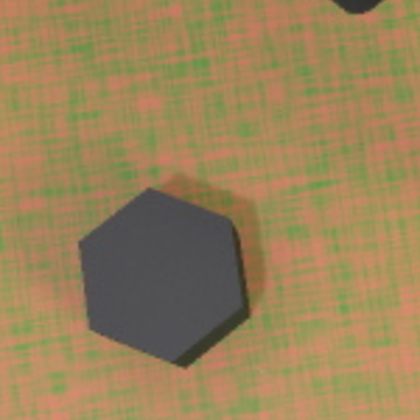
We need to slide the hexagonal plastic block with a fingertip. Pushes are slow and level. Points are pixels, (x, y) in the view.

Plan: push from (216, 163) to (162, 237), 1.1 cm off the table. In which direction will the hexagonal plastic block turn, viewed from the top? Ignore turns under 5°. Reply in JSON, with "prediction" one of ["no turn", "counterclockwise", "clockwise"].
{"prediction": "counterclockwise"}

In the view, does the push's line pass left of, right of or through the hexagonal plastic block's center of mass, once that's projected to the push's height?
Left of it

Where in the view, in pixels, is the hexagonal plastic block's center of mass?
(167, 280)

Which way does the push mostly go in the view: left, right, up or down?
down
